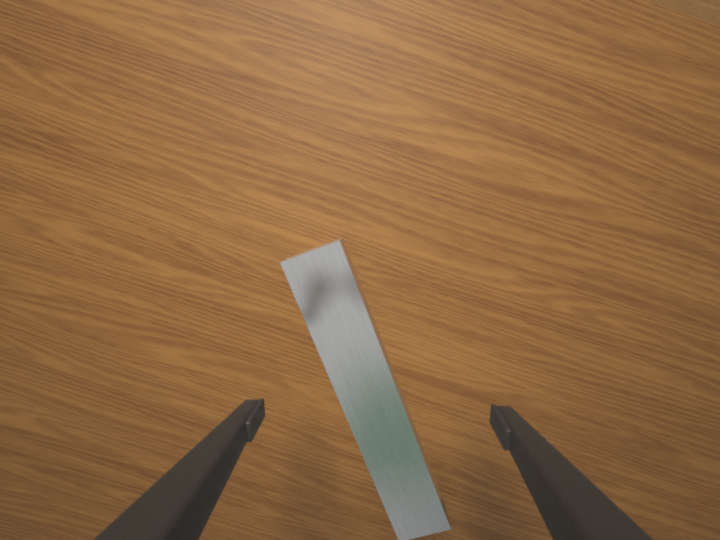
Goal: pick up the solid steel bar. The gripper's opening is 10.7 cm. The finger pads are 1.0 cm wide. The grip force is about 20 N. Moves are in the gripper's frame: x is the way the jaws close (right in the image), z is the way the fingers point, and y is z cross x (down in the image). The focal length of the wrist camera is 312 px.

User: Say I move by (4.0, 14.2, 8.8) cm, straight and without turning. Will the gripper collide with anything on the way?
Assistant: Yes

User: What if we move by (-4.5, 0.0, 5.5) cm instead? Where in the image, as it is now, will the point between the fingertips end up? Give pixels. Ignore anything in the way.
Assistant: (306, 354)

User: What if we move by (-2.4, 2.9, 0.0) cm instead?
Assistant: (328, 459)

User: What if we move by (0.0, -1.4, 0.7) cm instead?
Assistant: (375, 375)

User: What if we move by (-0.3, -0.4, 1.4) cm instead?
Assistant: (370, 384)
